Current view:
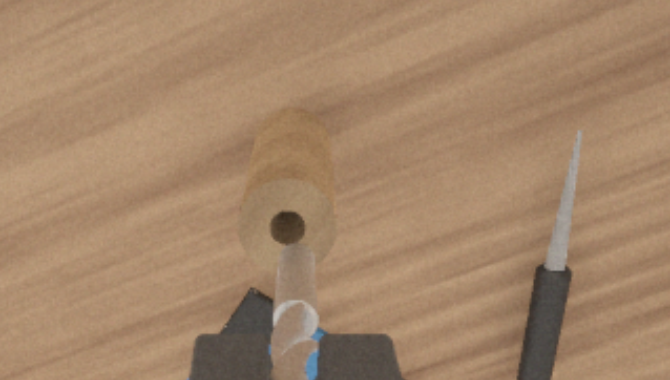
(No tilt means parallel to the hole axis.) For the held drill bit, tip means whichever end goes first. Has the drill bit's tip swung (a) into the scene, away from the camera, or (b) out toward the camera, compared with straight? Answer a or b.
a
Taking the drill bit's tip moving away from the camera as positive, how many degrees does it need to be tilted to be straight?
-7°
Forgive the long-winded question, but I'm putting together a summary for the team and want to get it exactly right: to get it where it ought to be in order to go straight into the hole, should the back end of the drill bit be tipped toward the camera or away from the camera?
Away
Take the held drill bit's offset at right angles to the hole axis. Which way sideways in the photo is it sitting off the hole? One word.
right
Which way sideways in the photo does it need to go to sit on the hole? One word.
left
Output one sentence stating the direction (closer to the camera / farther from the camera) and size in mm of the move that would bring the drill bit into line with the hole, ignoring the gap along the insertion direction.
Move it 3 mm closer to the camera.
